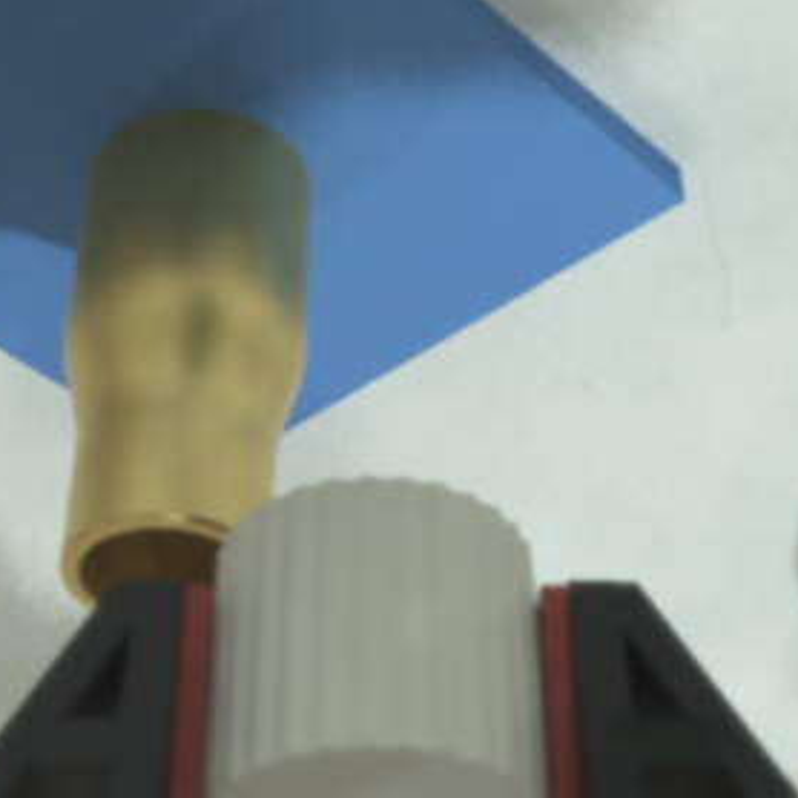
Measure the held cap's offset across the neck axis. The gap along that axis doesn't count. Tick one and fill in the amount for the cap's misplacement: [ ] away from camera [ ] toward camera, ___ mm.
Toward camera, 13.3 mm

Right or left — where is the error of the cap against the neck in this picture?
Right

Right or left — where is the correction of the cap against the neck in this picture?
Left

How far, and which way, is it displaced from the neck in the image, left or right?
13.5 mm right
